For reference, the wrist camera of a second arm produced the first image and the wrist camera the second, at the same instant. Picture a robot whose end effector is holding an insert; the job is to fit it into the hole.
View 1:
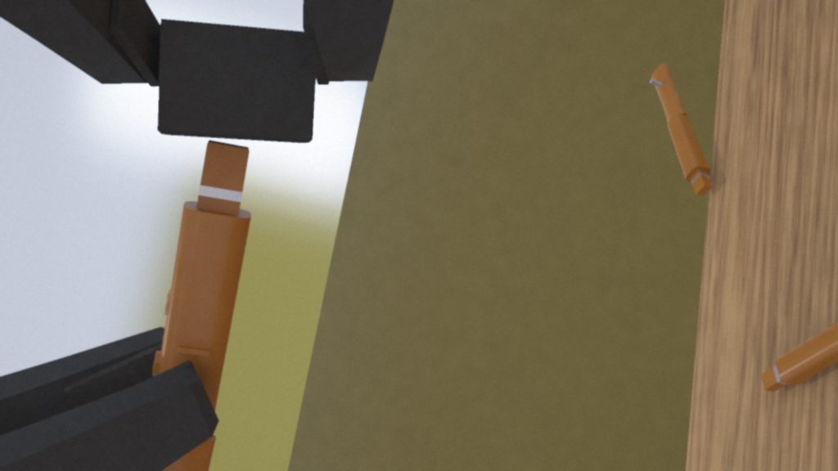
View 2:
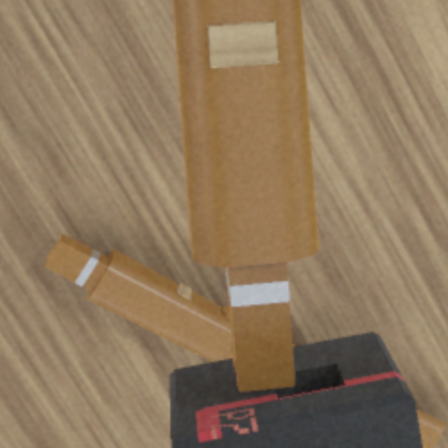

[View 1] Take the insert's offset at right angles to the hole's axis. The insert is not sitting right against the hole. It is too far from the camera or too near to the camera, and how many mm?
Too near to the camera, by 3 mm.

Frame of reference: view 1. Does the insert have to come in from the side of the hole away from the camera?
No

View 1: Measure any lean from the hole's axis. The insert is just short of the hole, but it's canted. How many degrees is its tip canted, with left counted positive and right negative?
-7°

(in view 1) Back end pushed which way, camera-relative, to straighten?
Toward the camera.

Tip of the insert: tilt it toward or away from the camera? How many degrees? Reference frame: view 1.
Away, 5°

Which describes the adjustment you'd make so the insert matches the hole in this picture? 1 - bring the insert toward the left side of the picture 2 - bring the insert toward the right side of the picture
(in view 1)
1

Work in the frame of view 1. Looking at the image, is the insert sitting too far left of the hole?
No
